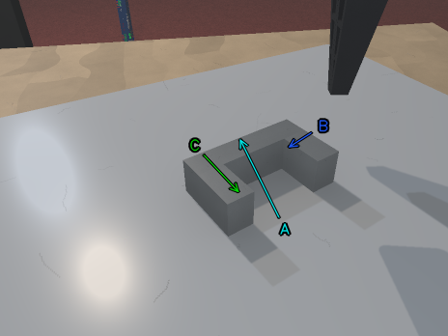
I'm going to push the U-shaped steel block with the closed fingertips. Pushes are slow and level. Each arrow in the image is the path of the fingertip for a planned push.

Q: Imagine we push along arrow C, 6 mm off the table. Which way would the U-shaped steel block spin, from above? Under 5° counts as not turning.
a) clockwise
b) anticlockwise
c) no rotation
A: b
